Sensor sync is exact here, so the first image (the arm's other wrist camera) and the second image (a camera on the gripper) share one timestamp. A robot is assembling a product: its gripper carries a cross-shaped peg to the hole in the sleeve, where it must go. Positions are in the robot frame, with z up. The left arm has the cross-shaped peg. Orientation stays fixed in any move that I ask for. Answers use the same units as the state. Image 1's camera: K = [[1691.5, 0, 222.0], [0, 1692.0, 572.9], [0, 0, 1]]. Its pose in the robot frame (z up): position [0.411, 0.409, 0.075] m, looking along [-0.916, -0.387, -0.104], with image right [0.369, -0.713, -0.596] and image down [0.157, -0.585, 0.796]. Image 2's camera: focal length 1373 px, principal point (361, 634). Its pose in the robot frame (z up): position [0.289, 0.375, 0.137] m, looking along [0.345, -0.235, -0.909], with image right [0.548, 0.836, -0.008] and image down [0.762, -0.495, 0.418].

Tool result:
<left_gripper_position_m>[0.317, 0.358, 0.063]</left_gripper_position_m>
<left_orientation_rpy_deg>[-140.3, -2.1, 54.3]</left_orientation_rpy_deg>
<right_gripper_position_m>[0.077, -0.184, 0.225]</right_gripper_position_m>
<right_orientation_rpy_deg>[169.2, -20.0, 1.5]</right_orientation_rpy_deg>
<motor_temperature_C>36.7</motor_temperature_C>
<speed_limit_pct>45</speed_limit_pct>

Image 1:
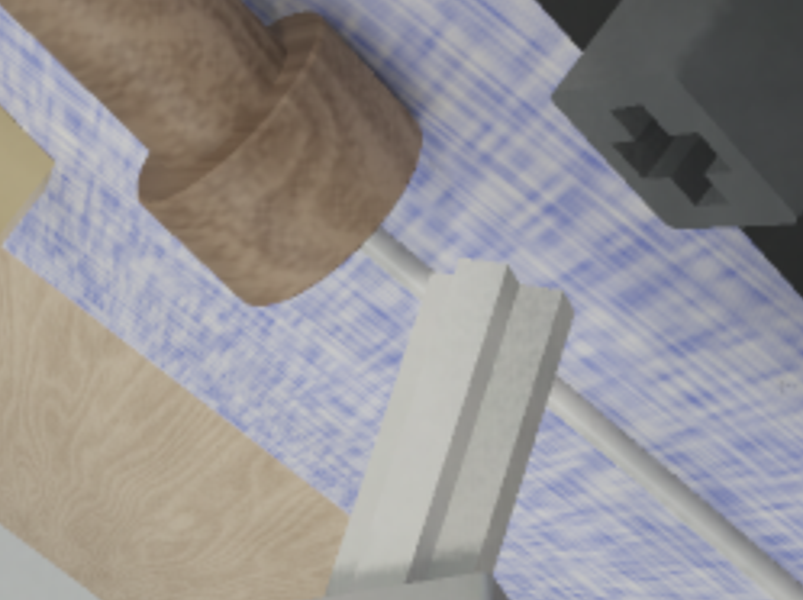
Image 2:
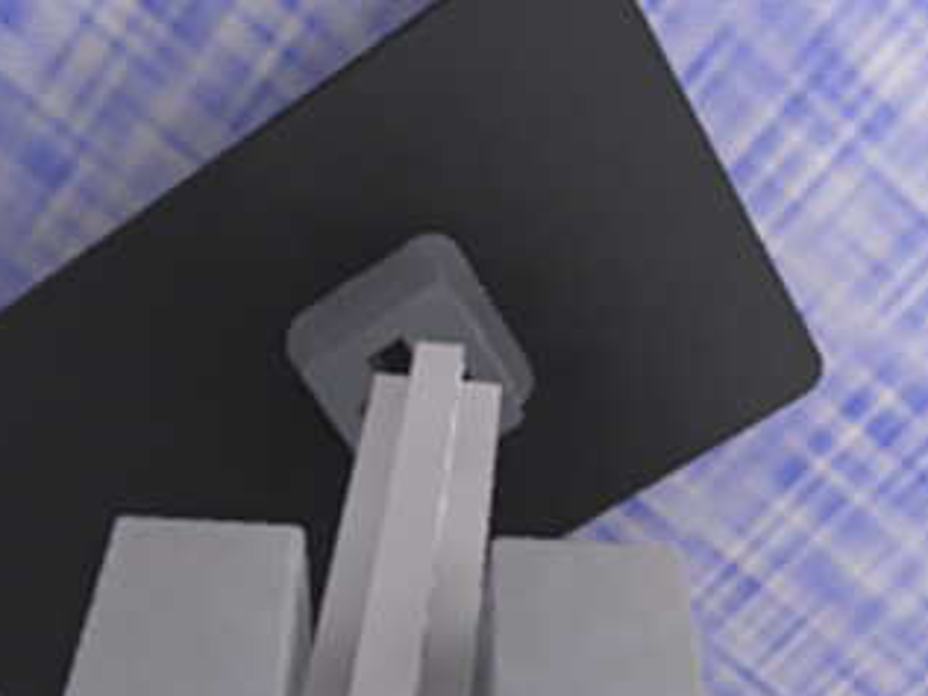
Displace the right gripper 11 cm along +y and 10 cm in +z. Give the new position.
[0.077, -0.074, 0.325]
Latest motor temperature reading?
36.7 C
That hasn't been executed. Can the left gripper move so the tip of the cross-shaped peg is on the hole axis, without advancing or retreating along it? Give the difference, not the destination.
[0.002, -0.003, 0.000]
